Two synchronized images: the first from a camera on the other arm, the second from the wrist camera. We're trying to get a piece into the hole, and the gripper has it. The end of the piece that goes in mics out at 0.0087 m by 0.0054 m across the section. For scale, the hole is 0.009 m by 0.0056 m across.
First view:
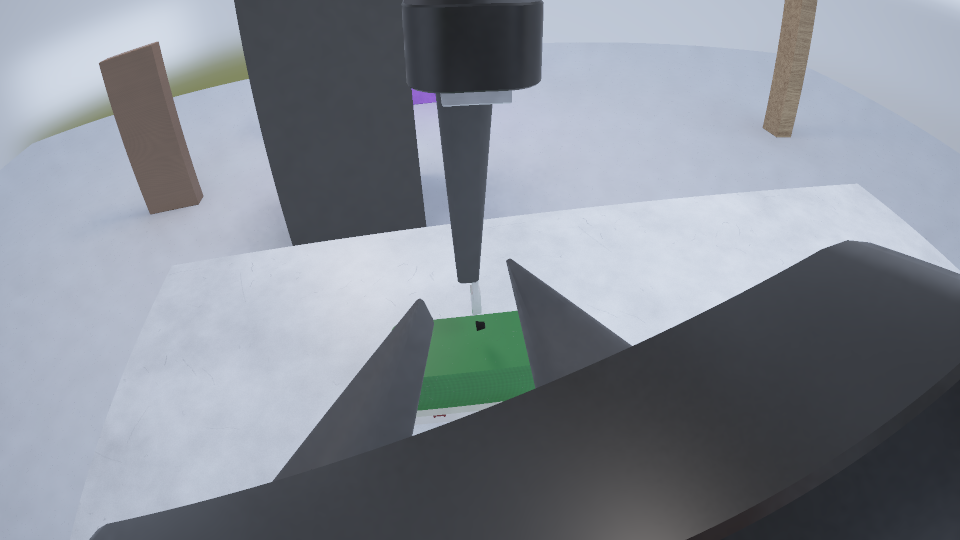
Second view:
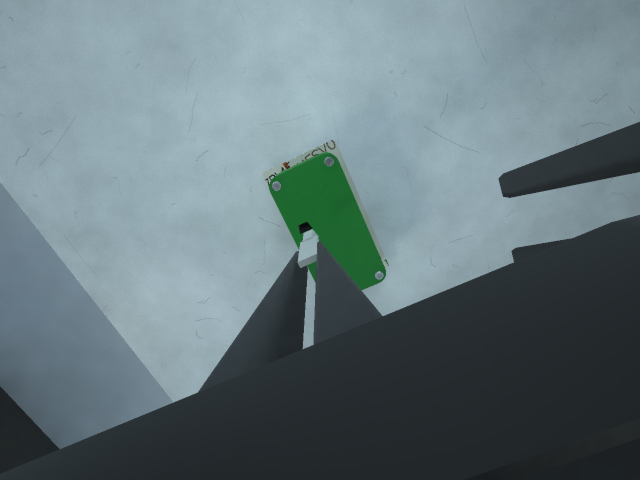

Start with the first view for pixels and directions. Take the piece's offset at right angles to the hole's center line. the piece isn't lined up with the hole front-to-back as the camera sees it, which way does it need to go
back, away from the camera
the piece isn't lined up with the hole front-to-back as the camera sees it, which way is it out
forward, toward the camera
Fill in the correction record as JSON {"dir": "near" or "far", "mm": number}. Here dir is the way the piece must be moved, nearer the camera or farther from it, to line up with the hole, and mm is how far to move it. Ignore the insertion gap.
{"dir": "far", "mm": 3}
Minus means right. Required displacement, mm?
-2 mm
